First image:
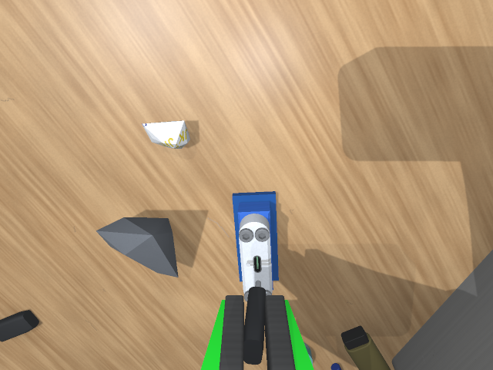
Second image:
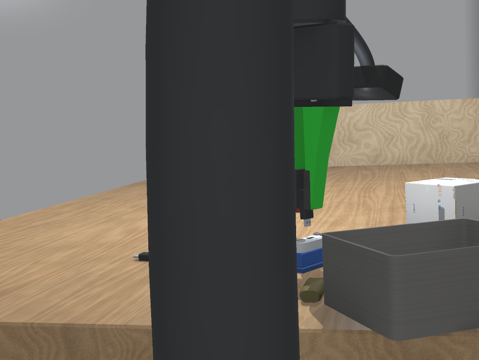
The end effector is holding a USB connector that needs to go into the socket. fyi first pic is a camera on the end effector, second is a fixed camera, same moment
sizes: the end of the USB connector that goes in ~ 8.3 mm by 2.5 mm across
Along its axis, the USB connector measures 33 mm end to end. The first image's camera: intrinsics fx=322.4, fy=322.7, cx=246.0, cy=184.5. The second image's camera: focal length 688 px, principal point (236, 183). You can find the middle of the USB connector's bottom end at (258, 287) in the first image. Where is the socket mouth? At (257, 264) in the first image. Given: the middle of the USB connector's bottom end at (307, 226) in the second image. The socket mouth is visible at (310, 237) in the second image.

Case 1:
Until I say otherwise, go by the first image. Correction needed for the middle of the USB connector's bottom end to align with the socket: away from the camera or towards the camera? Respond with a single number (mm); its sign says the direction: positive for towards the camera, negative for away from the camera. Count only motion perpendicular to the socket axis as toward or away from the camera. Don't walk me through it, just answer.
+4.1
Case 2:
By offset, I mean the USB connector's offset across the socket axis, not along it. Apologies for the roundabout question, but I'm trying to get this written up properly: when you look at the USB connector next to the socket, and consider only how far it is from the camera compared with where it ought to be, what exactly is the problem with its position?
It's too far from the camera
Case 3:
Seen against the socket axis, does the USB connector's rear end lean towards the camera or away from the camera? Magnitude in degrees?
0°
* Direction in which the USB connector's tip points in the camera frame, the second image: [0.08, 0.99, 0.06]
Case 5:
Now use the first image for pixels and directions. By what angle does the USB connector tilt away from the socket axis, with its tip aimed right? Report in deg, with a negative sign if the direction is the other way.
+3
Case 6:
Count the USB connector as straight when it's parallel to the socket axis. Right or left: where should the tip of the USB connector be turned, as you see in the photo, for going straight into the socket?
left
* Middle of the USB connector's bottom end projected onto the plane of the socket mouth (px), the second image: (308, 238)
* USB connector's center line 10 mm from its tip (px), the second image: (306, 215)
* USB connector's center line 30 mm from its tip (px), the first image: (253, 343)
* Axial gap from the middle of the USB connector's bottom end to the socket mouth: 11.5 mm
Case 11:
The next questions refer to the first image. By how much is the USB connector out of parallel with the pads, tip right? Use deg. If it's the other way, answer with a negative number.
+5
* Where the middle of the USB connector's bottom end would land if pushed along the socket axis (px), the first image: (258, 271)
